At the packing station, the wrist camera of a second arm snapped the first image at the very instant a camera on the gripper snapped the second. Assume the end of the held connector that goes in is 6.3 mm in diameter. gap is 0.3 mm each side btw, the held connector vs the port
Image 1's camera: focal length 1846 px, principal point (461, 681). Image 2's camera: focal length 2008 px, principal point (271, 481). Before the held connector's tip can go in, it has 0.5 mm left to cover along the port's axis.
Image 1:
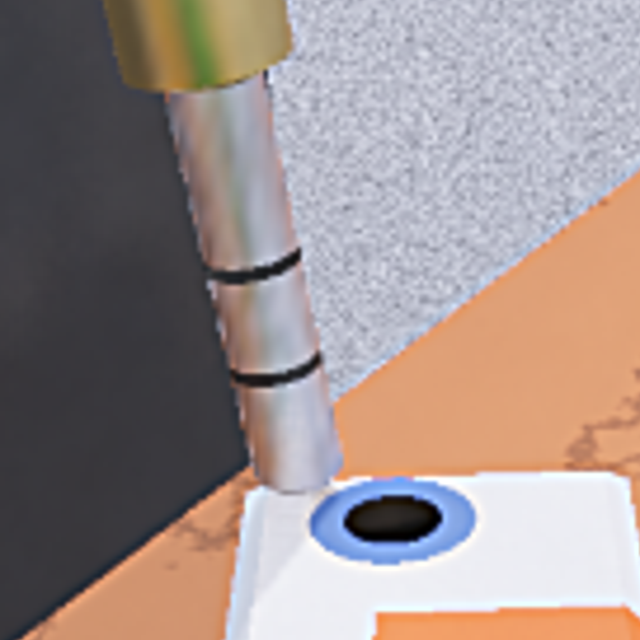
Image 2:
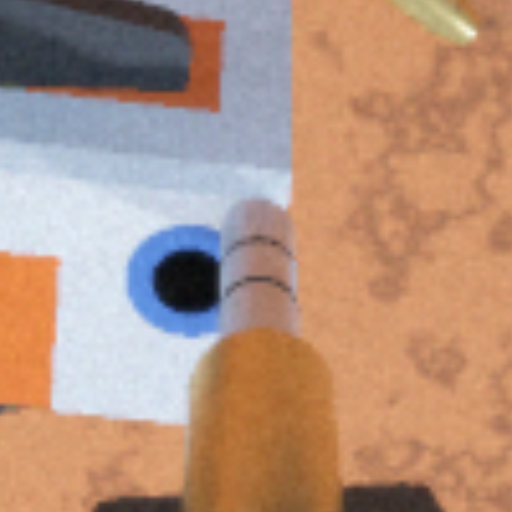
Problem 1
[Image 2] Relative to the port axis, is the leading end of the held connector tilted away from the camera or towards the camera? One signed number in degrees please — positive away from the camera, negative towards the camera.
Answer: +6
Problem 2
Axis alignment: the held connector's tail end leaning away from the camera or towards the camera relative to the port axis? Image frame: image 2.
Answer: towards
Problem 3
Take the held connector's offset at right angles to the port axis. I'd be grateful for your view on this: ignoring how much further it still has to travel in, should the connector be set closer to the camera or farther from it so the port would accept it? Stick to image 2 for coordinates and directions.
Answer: farther
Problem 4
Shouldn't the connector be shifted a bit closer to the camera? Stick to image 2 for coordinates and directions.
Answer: No
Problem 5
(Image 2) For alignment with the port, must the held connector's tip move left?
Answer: yes
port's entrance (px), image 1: (392, 519)
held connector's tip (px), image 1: (302, 479)
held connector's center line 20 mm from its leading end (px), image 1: (242, 213)
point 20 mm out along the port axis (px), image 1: (375, 246)
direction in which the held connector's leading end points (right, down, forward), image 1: [0.14, 0.81, 0.58]
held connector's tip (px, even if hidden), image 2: (256, 227)
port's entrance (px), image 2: (190, 281)
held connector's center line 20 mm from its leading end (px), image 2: (259, 332)
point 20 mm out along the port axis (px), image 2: (180, 412)
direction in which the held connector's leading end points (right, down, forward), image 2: [-0.02, -0.52, 0.86]
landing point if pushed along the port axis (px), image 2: (256, 224)
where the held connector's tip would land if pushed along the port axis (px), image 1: (302, 485)
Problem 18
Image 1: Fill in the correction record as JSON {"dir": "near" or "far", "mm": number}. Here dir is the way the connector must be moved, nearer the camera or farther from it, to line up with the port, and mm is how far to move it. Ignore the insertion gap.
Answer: {"dir": "near", "mm": 5.6}
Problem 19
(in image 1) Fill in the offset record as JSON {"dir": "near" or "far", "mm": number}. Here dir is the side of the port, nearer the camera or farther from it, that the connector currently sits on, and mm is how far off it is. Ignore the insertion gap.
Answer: {"dir": "far", "mm": 5.6}
